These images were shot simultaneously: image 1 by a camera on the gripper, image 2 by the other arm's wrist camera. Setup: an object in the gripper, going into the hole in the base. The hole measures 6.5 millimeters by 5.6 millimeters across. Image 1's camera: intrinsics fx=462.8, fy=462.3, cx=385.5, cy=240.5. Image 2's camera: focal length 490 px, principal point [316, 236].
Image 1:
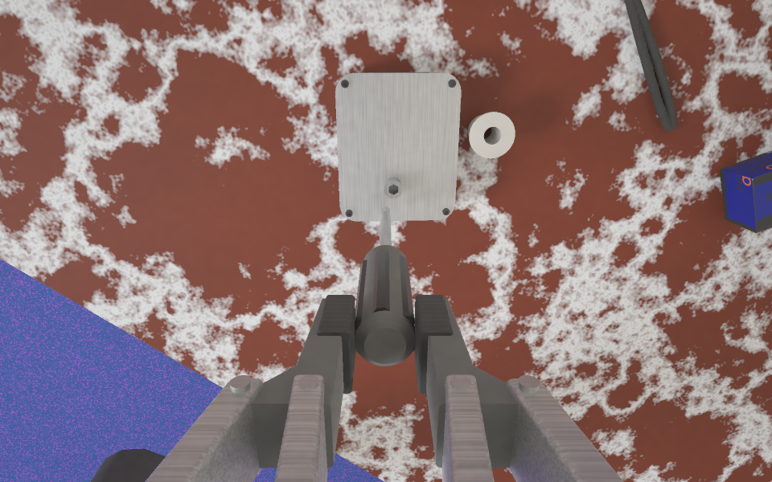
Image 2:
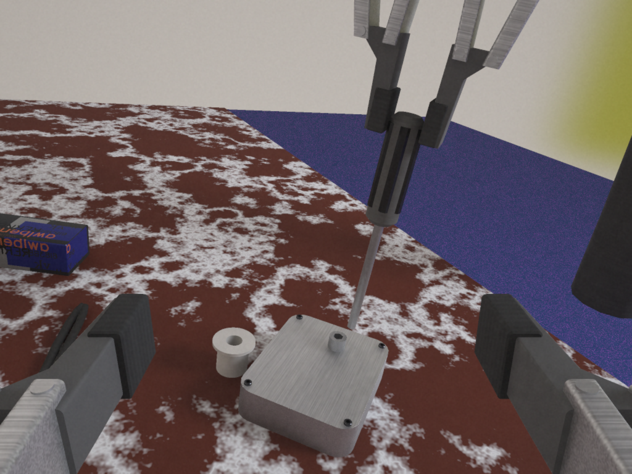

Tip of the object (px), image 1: [385, 210]
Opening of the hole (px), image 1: [393, 189]
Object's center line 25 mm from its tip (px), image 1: [385, 224]
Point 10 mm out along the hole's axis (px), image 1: [394, 194]
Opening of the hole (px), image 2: [338, 336]
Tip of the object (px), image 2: [351, 327]
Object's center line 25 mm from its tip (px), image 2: [360, 295]
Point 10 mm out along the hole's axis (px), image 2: [340, 323]
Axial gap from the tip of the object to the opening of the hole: 1.4 mm
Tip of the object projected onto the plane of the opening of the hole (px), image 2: [350, 328]
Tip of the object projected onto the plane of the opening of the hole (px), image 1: [385, 210]
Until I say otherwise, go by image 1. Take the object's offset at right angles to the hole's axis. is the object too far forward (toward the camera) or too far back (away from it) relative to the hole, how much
too far back, 11.1 mm
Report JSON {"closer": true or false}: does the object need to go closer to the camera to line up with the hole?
{"closer": true}
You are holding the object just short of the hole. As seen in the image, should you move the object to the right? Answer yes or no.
Yes
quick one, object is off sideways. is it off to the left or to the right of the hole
to the left
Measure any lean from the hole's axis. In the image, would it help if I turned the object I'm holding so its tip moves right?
No
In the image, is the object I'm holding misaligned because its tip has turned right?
Yes
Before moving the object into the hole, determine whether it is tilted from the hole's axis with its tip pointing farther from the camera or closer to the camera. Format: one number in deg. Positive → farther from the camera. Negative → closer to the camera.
0.6
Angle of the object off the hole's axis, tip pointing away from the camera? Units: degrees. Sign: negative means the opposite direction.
0.6
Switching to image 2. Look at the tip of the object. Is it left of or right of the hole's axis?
Right
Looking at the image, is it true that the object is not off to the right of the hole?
No
